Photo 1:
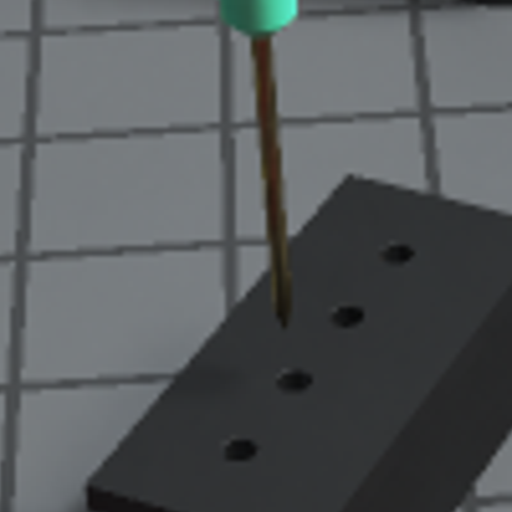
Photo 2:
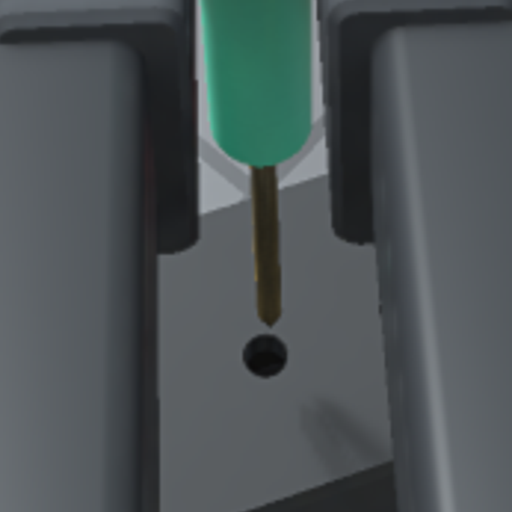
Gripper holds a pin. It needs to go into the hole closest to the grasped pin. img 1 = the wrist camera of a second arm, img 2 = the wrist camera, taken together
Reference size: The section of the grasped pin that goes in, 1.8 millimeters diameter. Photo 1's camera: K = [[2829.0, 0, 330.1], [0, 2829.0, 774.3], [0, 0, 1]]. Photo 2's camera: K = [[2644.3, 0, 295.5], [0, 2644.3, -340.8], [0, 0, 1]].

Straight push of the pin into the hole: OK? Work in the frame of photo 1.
Yes. It's lined up and straight, so guide it straight in.
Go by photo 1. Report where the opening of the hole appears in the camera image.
(293, 381)
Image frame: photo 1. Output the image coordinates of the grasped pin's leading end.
(285, 330)
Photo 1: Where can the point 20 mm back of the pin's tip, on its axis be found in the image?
(270, 148)
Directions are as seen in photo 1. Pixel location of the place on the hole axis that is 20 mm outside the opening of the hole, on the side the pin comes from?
(279, 205)
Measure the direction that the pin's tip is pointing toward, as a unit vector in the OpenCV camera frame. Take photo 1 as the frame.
[0.05, 0.69, 0.72]
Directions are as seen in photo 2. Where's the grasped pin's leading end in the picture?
(270, 326)
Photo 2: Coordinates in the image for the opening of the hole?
(265, 355)
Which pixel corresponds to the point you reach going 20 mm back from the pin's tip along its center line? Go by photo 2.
(265, 210)
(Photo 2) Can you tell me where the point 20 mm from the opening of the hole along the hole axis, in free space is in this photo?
(260, 246)
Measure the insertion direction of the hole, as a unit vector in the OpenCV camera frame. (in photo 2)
[0.01, 0.59, 0.80]
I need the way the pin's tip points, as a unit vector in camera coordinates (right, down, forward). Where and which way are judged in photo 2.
[0.01, 0.59, 0.80]
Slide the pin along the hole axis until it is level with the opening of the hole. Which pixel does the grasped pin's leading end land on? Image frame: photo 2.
(271, 358)
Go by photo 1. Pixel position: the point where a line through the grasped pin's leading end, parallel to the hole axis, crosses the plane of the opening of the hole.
(289, 382)
